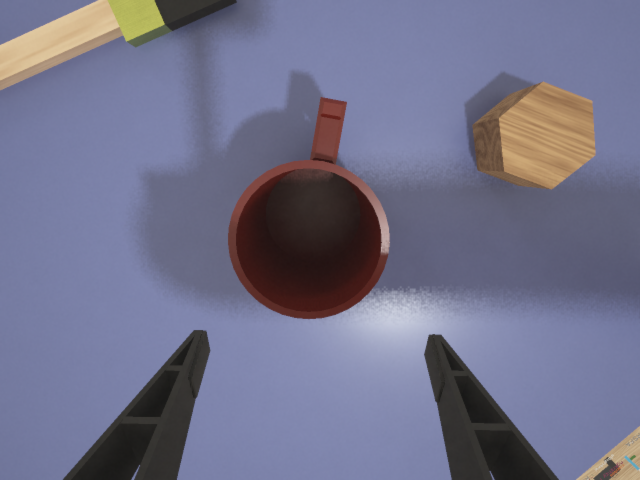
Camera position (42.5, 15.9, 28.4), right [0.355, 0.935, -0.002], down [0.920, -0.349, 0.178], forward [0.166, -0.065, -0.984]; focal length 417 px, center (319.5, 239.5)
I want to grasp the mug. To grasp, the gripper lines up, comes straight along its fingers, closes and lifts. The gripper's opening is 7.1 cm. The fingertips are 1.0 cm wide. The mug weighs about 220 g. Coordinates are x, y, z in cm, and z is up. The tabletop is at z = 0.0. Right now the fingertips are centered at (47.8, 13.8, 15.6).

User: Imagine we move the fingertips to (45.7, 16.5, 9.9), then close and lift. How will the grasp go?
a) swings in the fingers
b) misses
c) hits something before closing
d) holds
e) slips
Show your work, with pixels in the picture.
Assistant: Open fingertips: (279, 226) and (437, 229)
Their height above the table: 9.9 cm
Way in: clear.
The fingers overlap it by 0.9 cm from their tips.
Width at the pads: 0.4 cm
Once gripped, the pads press on it head-on.
Weight: about 220 g
Center of mass: (313, 212)
The pads can hold that.
Answer: d

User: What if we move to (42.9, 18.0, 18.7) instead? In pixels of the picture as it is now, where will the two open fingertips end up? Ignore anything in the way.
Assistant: (257, 142) and (569, 148)

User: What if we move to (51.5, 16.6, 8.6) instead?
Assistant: (326, 328) and (468, 331)

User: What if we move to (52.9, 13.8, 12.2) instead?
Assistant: (277, 412) and (443, 415)

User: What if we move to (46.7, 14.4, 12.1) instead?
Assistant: (235, 275) and (412, 279)
